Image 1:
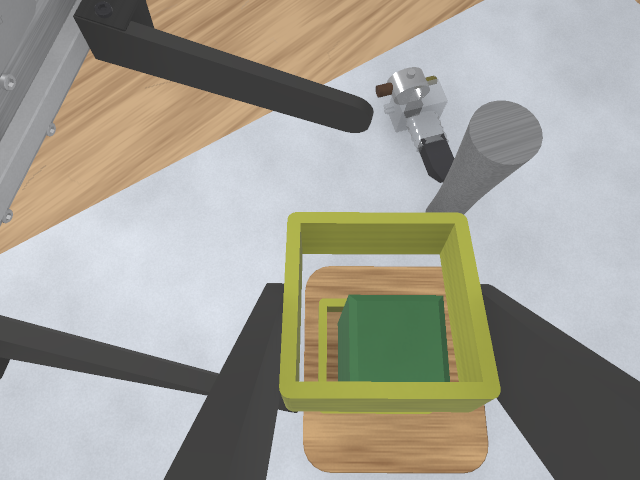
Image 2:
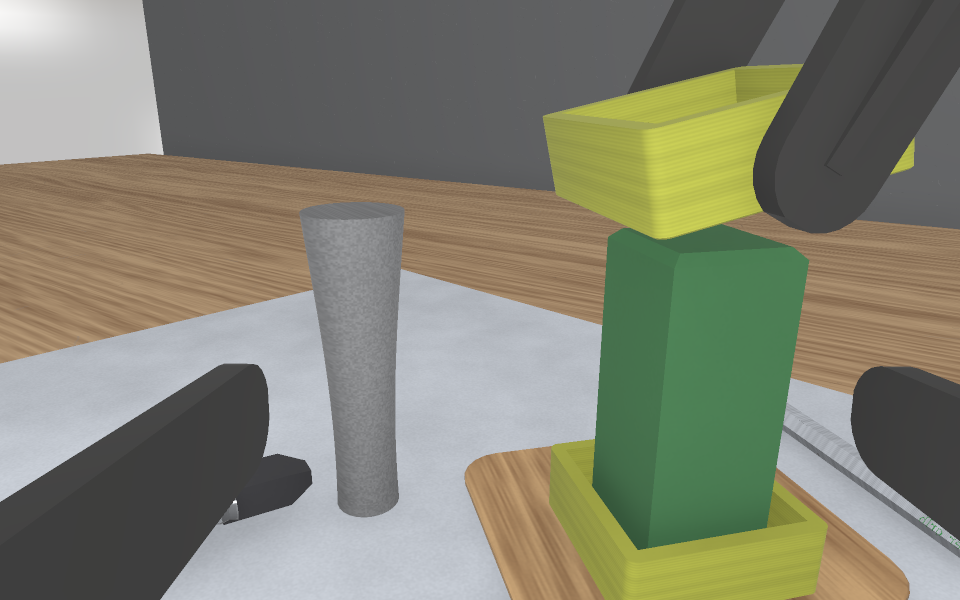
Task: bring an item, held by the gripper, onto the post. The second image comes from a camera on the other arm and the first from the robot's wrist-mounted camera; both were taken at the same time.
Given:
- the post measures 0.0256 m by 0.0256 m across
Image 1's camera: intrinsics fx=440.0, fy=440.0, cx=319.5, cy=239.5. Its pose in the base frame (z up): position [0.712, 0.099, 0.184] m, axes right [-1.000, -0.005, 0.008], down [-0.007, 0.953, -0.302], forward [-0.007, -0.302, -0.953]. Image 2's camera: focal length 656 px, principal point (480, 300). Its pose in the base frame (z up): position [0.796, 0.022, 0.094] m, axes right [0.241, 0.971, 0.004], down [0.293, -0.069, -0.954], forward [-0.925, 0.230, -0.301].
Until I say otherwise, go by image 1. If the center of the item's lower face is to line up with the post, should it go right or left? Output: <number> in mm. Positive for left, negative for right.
-8

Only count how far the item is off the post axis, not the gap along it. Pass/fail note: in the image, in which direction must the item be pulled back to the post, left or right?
Right

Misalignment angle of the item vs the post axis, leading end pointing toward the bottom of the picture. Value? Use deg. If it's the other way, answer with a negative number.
13

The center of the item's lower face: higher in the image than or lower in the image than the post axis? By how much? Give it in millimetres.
4 mm higher

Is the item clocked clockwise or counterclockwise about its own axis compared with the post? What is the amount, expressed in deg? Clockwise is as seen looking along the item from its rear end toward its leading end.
0 deg

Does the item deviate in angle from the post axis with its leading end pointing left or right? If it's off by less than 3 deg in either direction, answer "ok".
ok

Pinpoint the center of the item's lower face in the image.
(375, 319)

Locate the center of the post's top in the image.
(399, 342)

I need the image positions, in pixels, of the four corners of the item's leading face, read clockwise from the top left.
(291, 243), (449, 244), (477, 412), (284, 411)

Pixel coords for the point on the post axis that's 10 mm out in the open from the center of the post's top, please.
(407, 339)

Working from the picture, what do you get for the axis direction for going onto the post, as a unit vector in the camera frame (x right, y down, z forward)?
[-0.01, 0.30, 0.95]

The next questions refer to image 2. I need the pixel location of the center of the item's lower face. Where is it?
(710, 182)

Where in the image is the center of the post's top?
(702, 236)

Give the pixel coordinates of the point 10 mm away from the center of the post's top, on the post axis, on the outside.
(708, 182)

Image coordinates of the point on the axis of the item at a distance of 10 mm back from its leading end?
(705, 122)

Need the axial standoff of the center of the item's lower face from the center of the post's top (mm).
11

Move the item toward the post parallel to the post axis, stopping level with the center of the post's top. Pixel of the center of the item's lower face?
(703, 247)

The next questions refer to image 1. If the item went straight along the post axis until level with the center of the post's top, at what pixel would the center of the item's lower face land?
(369, 325)
